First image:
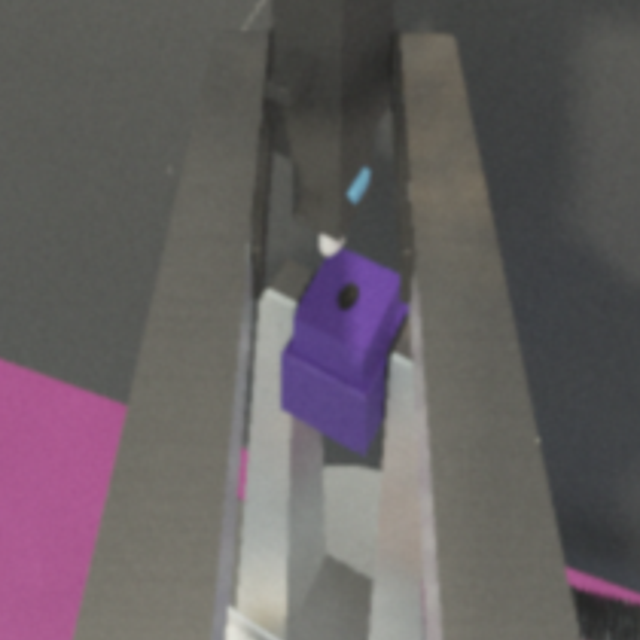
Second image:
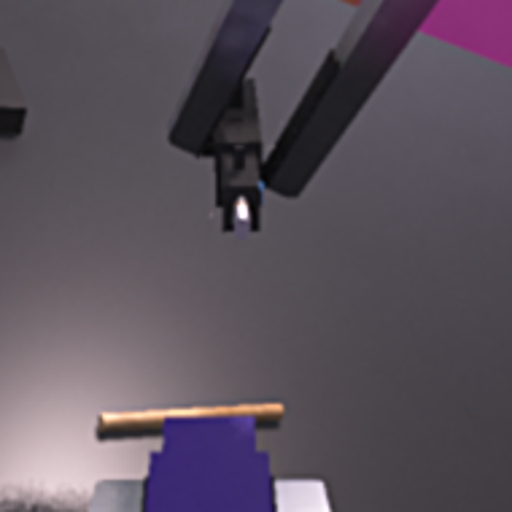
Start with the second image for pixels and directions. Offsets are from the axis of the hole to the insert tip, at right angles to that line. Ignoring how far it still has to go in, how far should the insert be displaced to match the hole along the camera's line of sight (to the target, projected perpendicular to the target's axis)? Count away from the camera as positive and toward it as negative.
+16.9 mm
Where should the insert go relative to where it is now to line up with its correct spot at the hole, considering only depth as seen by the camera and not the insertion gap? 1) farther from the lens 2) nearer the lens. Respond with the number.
1
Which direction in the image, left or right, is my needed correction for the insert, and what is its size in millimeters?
Left, 6.2 mm
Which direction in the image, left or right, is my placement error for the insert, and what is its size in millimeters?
Right, 6.2 mm
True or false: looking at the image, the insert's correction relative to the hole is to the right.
False
